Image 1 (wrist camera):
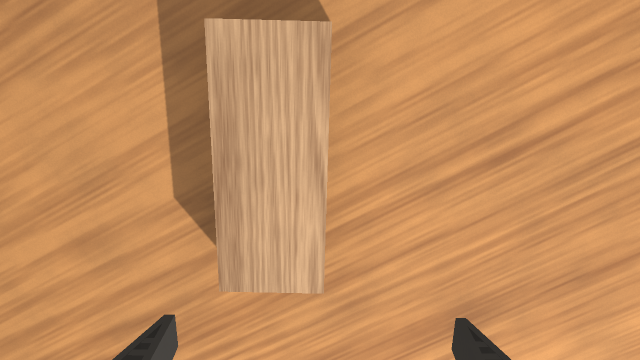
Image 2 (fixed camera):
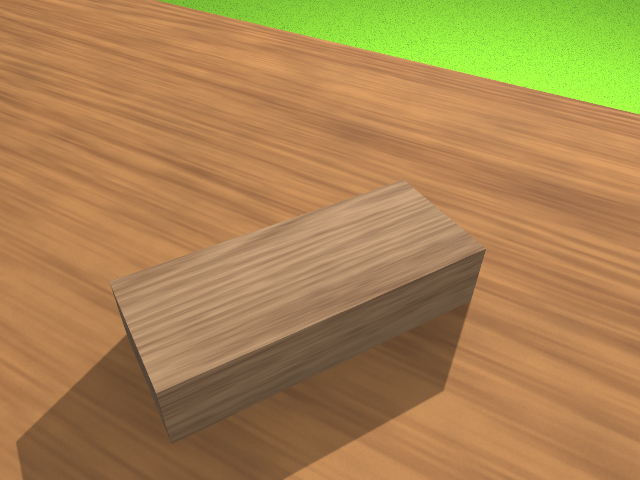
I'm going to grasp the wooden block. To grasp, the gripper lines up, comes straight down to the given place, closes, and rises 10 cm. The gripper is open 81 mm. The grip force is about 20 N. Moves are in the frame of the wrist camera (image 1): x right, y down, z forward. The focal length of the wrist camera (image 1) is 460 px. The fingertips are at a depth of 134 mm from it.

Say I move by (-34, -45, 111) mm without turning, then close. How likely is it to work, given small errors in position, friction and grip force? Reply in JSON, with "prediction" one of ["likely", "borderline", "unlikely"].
{"prediction": "borderline"}

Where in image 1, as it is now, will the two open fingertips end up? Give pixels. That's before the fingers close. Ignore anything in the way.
(177, 177) and (328, 179)
